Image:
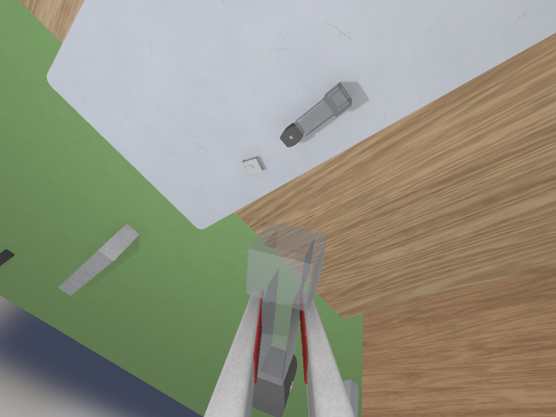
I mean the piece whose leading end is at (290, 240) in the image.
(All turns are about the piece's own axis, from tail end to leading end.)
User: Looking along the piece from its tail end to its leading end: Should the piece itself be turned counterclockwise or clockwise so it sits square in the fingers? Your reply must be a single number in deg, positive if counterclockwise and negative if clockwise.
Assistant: -18

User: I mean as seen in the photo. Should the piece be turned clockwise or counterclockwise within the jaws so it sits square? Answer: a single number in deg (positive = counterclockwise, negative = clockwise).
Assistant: 18

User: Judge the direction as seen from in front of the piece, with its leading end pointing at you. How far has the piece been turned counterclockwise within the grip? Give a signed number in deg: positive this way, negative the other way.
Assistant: -18

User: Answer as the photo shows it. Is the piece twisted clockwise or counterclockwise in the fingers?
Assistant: clockwise
